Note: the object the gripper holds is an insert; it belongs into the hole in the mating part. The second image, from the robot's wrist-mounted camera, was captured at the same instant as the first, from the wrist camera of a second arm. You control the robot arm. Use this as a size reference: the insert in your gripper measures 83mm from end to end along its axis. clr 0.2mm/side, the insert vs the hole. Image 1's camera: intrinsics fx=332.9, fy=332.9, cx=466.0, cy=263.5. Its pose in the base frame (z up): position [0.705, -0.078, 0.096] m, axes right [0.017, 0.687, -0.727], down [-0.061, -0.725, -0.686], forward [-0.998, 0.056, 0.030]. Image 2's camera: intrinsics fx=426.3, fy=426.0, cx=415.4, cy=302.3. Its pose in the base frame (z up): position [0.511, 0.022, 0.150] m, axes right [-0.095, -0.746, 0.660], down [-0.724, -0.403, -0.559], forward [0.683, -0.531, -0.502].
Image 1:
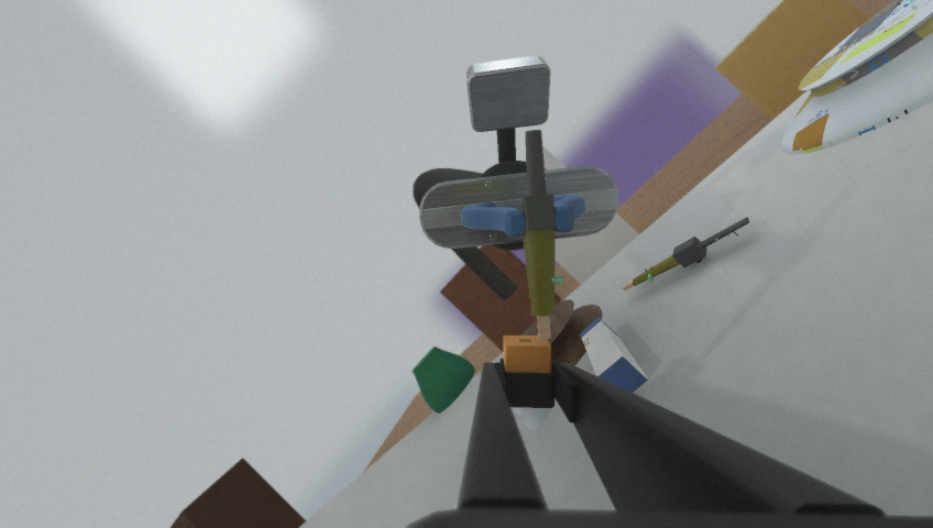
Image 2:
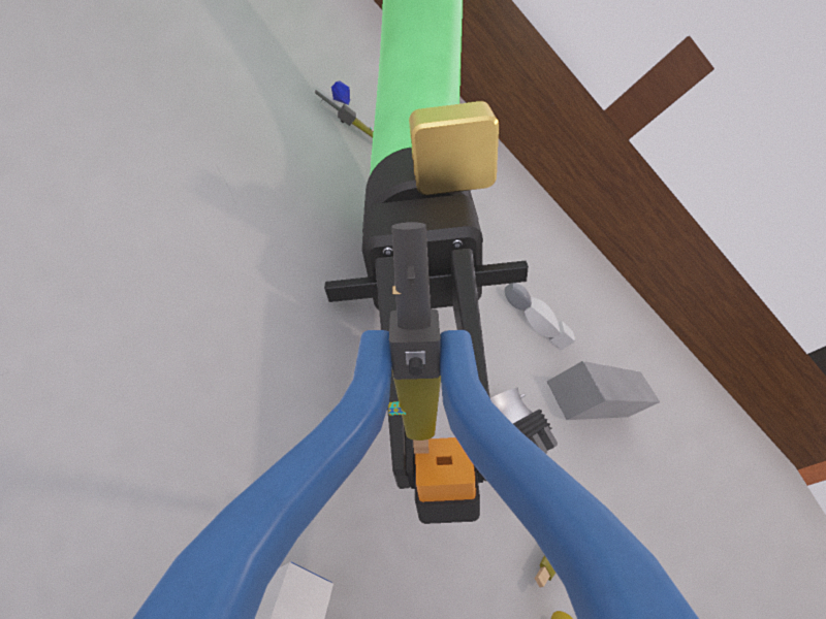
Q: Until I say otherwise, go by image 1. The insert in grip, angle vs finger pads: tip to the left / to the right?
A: left

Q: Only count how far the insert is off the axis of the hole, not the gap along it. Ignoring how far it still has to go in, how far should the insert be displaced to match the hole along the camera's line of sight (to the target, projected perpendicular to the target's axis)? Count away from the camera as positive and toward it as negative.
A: +2.0 mm

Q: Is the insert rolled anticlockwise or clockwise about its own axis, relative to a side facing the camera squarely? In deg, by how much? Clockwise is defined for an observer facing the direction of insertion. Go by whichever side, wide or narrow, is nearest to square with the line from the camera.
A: Can't tell exactly from this view: probably between 10 deg clockwise and 34 deg anticlockwise. I'd look again from closer, or from another side.

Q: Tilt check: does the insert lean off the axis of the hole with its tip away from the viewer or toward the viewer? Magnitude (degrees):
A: 1 deg toward
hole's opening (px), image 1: (526, 340)
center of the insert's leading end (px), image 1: (544, 338)
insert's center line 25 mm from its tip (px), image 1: (541, 276)
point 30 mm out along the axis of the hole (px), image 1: (526, 268)
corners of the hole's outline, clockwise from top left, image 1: (519, 339), (531, 339), (532, 341), (520, 341)
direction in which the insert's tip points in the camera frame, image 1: [0.06, 1.00, 0.02]
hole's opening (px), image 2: (444, 460)
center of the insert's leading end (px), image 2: (421, 449)
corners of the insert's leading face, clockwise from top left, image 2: (414, 446), (428, 446), (428, 453), (414, 453)
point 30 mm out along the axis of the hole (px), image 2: (438, 403)
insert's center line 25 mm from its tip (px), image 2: (418, 405)
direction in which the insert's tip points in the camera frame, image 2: [0.04, 0.74, 0.68]
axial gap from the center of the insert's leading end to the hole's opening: 1.8 mm
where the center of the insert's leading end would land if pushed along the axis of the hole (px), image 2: (422, 452)
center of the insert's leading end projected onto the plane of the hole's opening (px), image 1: (544, 342)

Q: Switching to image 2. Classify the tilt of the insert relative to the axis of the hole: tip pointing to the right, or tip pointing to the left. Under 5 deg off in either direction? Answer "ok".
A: ok

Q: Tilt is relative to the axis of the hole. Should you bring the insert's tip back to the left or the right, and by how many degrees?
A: The right, 3°
